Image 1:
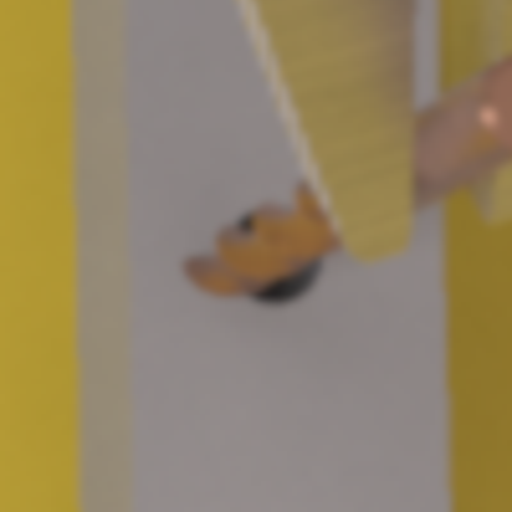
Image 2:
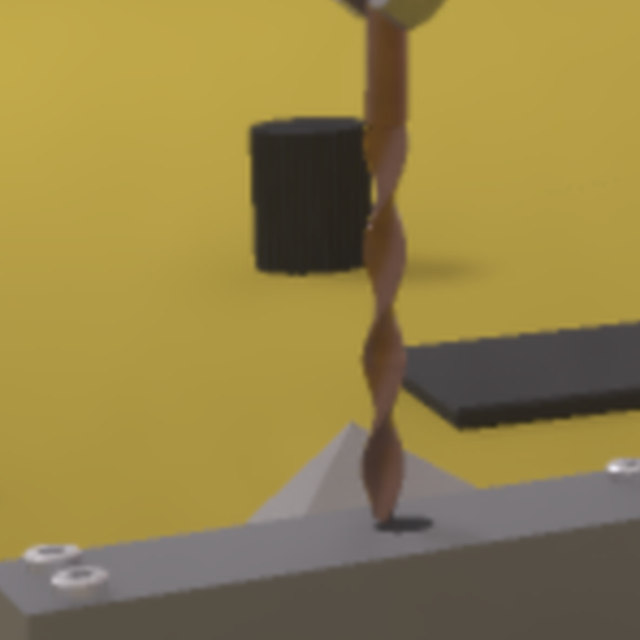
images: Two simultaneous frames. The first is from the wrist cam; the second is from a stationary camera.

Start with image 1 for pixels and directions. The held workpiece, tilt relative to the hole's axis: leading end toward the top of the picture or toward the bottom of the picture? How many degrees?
1.7° down
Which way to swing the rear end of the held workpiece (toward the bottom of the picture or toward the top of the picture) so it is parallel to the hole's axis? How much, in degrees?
1.7° down
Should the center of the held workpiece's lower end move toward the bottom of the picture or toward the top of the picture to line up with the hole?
up
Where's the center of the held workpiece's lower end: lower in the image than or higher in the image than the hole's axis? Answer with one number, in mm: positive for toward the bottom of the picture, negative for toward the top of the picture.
0.9
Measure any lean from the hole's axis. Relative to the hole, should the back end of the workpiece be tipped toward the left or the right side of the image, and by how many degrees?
Toward the left side, 4.2 degrees
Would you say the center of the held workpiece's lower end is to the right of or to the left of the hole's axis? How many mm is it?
3.2 mm left
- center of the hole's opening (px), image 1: [274, 254]
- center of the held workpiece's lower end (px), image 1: [216, 271]
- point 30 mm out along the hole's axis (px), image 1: [361, 202]
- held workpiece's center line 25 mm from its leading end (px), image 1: [317, 216]
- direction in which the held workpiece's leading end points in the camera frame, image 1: [-0.23, 0.13, 0.97]
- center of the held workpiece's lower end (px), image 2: [381, 514]
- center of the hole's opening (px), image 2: [404, 524]
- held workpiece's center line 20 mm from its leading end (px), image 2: [384, 288]
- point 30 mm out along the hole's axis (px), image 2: [390, 177]
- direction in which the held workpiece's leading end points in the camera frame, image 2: [-0.02, 0.99, 0.11]
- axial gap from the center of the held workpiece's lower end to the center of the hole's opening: 0.3 mm
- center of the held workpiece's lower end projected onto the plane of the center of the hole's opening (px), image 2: [382, 518]
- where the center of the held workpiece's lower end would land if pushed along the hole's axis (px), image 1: [215, 271]
